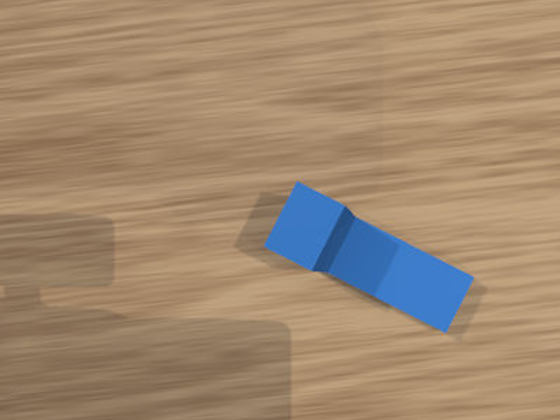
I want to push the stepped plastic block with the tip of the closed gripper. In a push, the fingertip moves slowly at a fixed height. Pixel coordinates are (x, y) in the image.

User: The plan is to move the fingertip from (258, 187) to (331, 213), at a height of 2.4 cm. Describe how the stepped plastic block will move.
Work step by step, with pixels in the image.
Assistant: In the image, it goes mostly right.
The center of mass is at (355, 251).
The push's line passes above the center of mass.
Pushing right, above the center of mass, turns it clockwise.
Answer: It slides, and turns clockwise by about 20° (seen from above).
